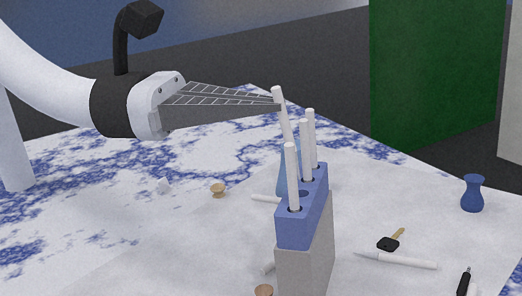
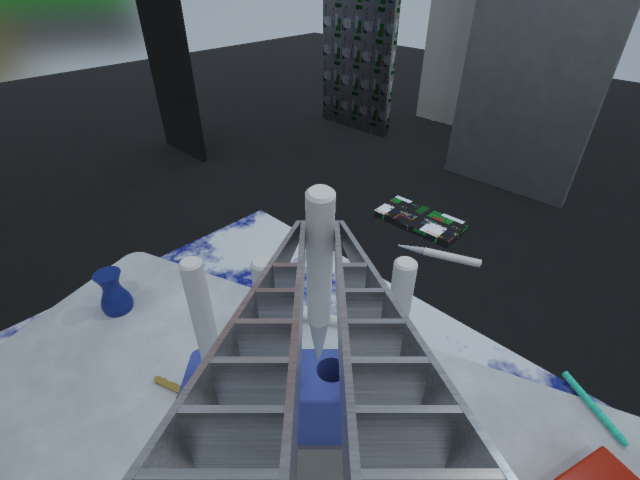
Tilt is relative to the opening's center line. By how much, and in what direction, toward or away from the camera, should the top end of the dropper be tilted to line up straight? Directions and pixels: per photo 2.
9° away from the camera
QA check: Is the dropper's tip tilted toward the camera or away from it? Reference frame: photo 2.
The tip is tilted 9° away from the camera.
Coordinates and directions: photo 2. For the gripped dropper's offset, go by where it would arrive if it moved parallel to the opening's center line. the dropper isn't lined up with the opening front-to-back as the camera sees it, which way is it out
forward, toward the camera
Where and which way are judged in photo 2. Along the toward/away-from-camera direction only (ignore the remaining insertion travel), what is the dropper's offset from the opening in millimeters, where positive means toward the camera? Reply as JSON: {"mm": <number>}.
{"mm": 2.6}
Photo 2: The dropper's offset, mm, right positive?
-6.1 mm
